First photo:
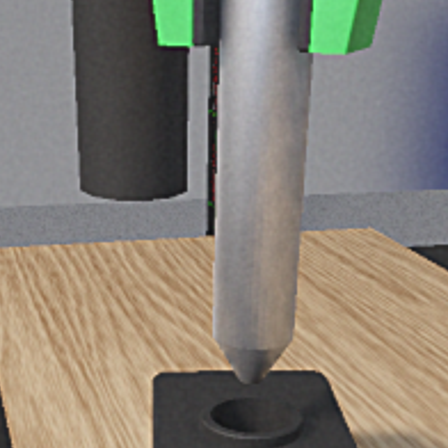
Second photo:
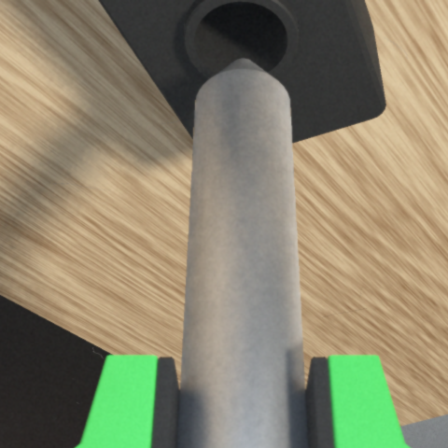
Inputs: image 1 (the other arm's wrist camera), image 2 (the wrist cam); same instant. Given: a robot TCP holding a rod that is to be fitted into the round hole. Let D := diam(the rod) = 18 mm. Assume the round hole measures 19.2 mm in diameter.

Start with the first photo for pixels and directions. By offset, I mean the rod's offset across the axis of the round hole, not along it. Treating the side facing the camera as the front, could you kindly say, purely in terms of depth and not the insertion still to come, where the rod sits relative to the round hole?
In front of it
